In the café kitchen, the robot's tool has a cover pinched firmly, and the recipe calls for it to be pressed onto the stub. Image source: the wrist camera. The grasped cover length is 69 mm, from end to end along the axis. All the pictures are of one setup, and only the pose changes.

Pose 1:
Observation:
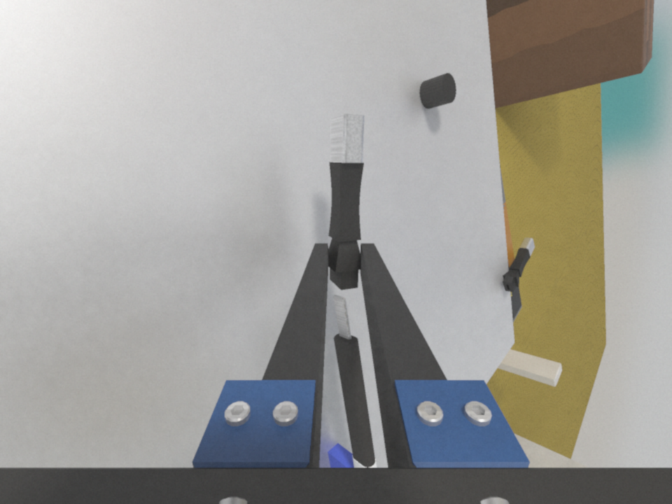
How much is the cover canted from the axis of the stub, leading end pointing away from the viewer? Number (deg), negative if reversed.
3

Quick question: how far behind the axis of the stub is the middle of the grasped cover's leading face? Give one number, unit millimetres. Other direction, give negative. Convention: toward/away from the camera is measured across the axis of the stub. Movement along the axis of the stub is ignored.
0

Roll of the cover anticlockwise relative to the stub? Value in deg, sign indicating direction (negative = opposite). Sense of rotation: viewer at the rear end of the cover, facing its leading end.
-21

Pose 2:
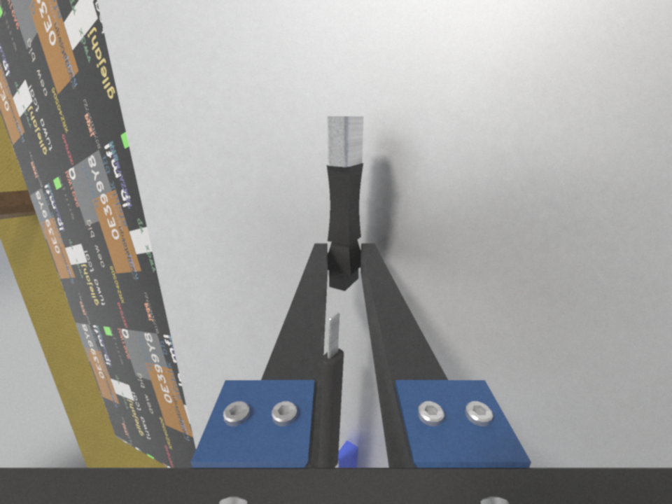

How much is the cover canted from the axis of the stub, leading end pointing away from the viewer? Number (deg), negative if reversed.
4

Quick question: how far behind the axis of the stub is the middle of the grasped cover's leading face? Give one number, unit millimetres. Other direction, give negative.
8

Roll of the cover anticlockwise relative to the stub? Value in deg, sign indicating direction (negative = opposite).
5

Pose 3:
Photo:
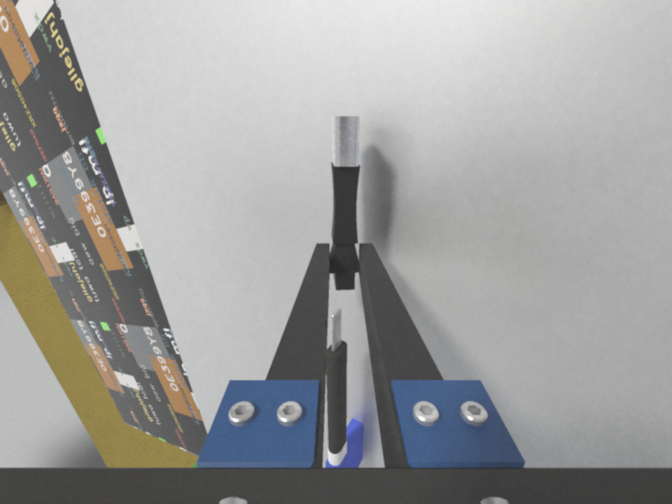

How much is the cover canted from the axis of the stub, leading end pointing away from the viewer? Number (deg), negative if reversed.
-1

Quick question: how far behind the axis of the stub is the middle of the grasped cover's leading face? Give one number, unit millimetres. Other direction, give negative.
4

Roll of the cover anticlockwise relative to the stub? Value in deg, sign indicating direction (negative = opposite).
34

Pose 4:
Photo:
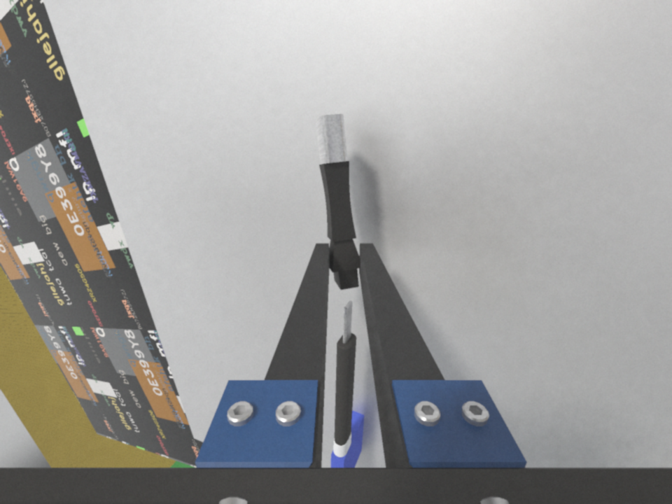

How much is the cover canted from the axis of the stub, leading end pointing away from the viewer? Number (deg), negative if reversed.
-9

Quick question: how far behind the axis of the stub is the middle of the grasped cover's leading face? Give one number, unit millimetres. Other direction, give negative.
-3

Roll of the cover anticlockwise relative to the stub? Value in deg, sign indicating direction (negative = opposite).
37

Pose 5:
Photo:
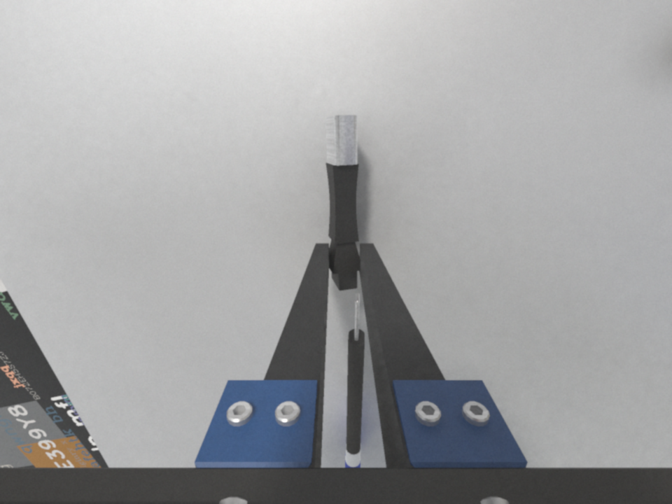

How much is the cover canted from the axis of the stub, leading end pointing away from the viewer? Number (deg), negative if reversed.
-2

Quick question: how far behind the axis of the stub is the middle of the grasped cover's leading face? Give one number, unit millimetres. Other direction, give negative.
8

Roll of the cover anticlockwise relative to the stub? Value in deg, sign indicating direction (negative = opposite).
19

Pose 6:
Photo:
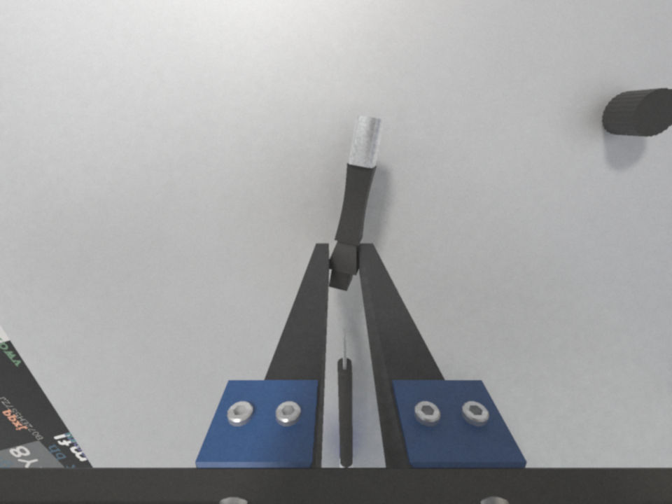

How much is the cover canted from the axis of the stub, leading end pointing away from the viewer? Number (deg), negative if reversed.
-2

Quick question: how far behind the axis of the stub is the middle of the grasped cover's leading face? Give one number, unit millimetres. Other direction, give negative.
-3

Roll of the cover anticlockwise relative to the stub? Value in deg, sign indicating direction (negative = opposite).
-13

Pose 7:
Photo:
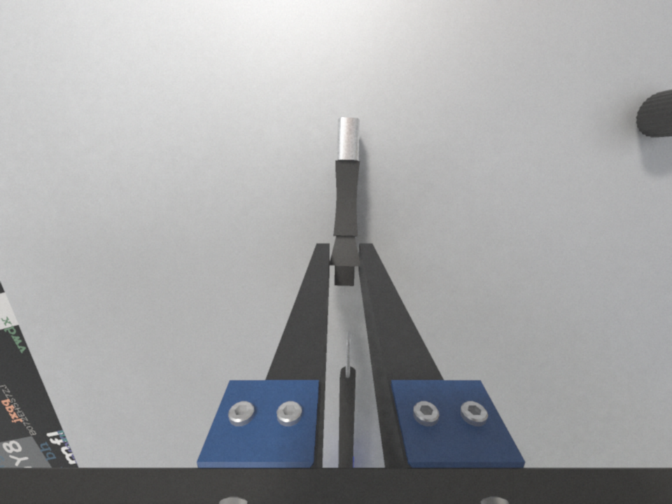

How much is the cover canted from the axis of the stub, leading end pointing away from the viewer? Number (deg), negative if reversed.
-15

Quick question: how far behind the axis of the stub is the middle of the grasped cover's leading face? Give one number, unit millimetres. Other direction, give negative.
0

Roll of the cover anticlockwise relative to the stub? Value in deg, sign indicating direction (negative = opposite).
5

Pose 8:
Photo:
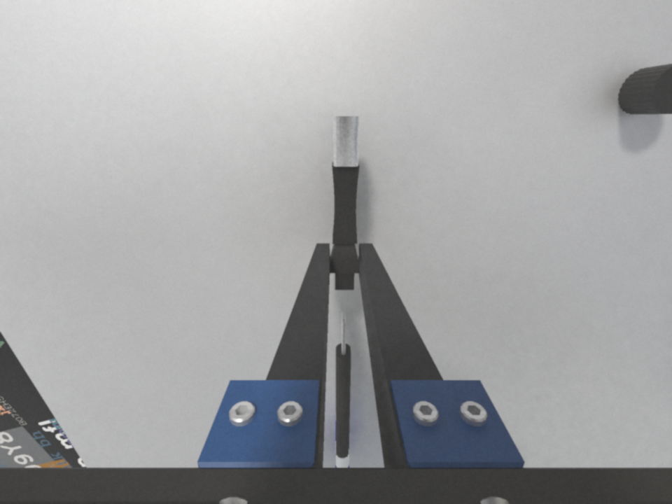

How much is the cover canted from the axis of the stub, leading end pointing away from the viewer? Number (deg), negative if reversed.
0

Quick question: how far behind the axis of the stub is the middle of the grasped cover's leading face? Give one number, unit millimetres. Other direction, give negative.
0

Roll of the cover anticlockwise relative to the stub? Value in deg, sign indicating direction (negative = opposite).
0
